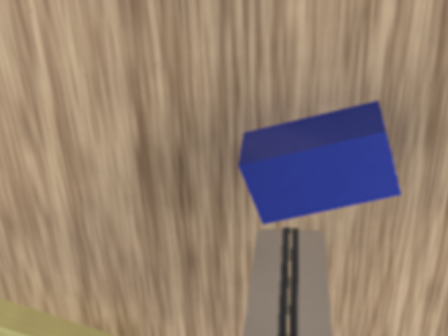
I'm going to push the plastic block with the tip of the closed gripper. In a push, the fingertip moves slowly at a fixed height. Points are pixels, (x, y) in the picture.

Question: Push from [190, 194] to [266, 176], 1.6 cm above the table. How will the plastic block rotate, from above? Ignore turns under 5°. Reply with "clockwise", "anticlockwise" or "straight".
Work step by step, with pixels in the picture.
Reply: In the picture, it goes mostly right.
The center of mass is at [320, 162].
The push's line passes through the center of mass.
Pushing right, through the center of mass, slides it with almost no turn.
Answer: straight
